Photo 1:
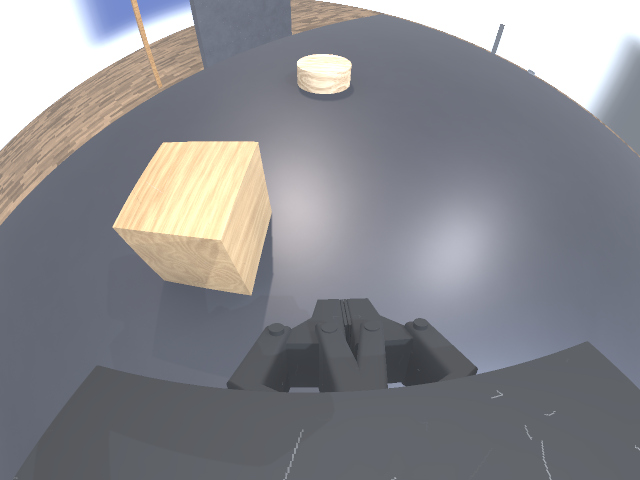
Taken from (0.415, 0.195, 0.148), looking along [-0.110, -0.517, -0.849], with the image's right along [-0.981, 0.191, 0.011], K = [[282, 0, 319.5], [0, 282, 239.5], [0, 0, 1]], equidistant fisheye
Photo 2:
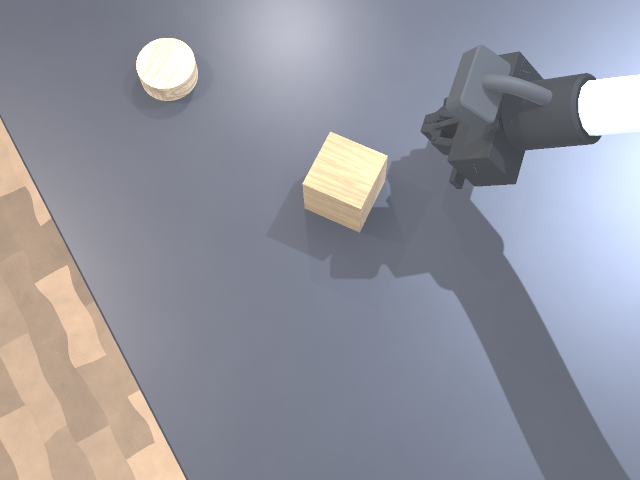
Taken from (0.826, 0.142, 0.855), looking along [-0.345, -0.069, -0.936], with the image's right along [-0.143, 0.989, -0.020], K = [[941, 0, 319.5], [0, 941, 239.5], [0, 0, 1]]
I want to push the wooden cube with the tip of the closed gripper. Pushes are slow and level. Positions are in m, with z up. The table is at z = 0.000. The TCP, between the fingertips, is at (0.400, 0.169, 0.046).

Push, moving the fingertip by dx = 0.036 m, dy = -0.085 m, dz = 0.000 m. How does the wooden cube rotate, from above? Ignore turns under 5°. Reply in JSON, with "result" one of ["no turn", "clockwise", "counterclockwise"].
{"result": "counterclockwise"}
